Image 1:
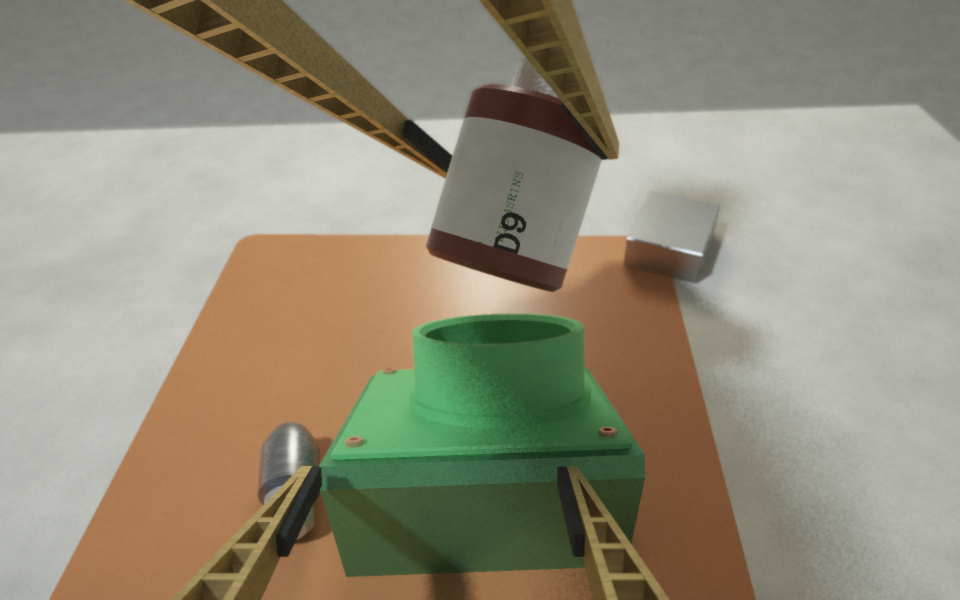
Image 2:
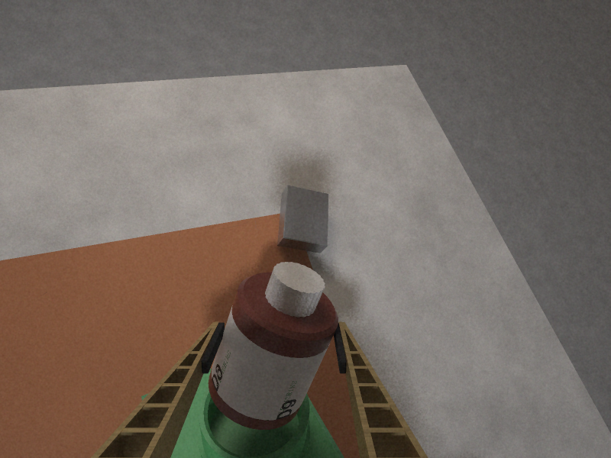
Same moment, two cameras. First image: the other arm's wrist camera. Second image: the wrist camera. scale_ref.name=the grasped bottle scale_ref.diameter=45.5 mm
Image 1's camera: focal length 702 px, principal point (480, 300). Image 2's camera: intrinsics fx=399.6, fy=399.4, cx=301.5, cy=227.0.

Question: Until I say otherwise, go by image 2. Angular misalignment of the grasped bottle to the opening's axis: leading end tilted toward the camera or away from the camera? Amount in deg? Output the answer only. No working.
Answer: Toward, 11 degrees

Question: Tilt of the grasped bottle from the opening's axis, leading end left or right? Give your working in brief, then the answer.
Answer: Leading end at (254, 390)
50 mm back along its center line: (287, 307)
If it were straight, that would be at (255, 320)
The difference has a component of 32.9 px right
At about 2.39 px/mm, that's 32.9 / 2.39 = 13.8 mm
Its rear end leans asin(13.8 / 50) = 16° that way, so its leading end points left
=> Left

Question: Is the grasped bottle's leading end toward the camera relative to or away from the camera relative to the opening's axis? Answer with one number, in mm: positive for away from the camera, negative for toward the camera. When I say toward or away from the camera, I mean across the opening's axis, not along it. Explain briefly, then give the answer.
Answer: Image 2: leading end at (254, 390), opening at (255, 406)
Image 1: leading end at (491, 272), opening at (497, 327)
Let g be the gap along the axis, d the offset away from image 2's camera, and s the offset to the right in image 2
s ≈ -0.3 mm
In image 2 it looks 6.9 mm out along the axis: 0.5 g + 0.87 d = 6.9
In image 1 it looks 17.6 mm out along the axis: 0.98 g + 0.17 d - 0.07 s = 17.6
Solving: g = 18.4 mm, d = -2.6 mm
=> -2.6

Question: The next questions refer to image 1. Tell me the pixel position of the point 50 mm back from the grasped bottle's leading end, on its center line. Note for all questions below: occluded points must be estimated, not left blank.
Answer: (538, 121)

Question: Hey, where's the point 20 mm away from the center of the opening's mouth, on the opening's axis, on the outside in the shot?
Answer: (495, 266)

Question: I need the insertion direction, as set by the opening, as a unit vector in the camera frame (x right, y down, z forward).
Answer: [0.04, 0.99, 0.14]

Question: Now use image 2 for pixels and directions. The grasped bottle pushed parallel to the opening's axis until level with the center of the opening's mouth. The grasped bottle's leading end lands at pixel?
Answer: (254, 411)

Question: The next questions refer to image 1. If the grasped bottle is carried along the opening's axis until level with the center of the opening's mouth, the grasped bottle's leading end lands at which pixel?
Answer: (493, 328)

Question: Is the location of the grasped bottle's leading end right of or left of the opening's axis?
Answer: Left

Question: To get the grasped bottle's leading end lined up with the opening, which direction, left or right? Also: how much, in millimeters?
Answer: Right, 1.3 mm
